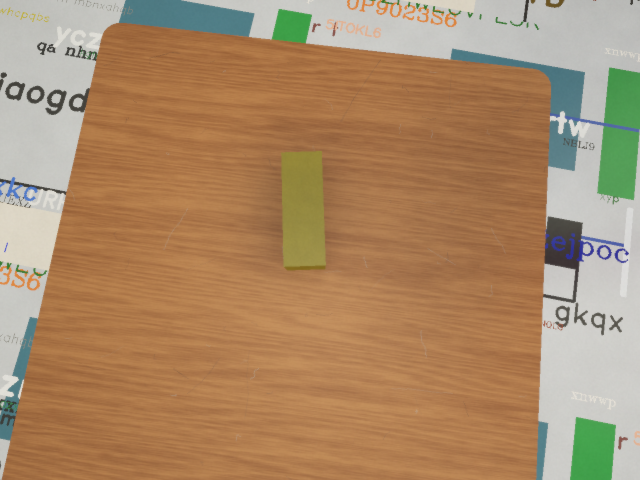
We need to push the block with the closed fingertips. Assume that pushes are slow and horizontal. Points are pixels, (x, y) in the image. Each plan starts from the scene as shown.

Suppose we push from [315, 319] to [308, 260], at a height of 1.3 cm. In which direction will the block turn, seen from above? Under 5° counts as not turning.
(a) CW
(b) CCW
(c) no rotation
c

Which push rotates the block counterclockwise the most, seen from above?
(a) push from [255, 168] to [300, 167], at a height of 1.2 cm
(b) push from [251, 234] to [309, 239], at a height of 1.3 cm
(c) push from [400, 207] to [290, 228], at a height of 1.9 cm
(b)

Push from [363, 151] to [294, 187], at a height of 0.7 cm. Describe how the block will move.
It slides, and turns counterclockwise by about 35° (seen from above).

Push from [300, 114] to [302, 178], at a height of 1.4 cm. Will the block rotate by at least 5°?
No

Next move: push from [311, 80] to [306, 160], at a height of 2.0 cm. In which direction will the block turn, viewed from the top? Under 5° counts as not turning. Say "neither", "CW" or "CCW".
neither

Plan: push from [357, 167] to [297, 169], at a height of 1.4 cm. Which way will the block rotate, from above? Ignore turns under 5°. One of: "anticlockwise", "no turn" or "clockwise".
anticlockwise

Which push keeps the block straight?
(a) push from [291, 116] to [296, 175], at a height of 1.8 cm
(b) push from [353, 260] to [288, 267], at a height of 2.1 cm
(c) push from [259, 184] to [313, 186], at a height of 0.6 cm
(a)
